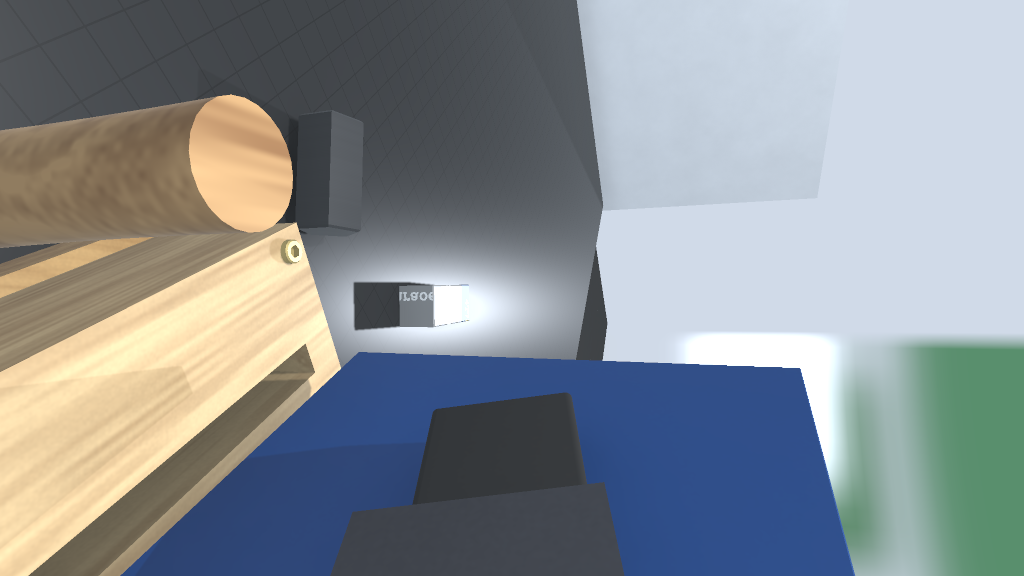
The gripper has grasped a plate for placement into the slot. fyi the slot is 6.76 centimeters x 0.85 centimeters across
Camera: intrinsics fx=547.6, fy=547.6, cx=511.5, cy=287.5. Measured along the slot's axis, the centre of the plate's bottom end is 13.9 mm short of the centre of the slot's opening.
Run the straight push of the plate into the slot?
Not yet. Tilt the plate's rear end 2° away from the camera, pivoting on its leading end. Then guide it straight in.

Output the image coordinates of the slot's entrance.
(209, 447)

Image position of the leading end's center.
(268, 453)

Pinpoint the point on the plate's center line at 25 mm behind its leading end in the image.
(380, 467)

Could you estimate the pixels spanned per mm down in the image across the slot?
5.4

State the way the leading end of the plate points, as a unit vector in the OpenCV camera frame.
[-0.94, 0.01, 0.34]

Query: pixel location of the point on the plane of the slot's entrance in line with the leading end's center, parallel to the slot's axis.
(211, 448)
